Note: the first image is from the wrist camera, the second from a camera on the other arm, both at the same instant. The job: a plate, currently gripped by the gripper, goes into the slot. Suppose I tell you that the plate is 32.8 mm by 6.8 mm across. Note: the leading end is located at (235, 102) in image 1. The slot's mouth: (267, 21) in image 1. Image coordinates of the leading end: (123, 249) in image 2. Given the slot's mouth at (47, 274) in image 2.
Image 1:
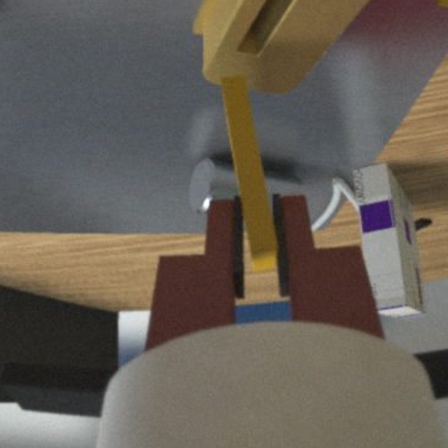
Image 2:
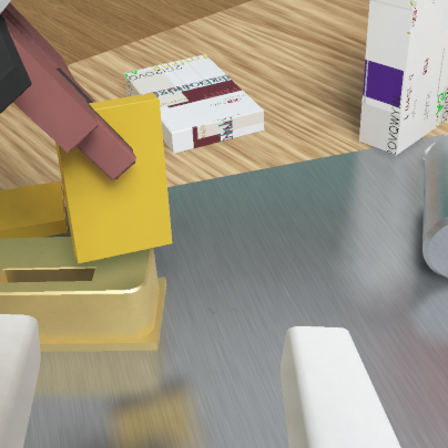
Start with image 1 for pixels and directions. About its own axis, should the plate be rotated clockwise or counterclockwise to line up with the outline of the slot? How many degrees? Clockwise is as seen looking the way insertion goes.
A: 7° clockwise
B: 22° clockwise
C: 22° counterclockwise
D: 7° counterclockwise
B
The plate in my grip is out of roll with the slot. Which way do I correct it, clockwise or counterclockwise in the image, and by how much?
Clockwise, by 22°.
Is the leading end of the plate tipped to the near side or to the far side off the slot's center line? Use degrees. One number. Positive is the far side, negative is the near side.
-3
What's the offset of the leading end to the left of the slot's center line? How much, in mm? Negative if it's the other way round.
10.9
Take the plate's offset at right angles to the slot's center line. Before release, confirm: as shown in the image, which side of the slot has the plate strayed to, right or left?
Left
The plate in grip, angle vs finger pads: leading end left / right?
Left
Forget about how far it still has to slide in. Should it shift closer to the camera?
Yes
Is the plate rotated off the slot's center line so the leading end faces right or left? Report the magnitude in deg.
7° left
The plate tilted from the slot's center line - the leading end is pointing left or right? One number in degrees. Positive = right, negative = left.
-7
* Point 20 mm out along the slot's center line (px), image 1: (272, 79)
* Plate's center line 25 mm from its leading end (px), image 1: (248, 176)
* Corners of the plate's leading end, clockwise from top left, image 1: (220, 77), (243, 73), (247, 123), (227, 126)
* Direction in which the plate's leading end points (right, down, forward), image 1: [-0.17, -0.91, 0.37]
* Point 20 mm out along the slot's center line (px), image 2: (35, 228)
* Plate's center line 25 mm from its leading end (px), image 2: (114, 181)
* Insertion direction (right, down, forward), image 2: [0.07, 0.75, 0.66]
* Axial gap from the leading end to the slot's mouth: 10.3 mm
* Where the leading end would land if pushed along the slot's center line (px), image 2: (127, 272)
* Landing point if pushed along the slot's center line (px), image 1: (234, 75)
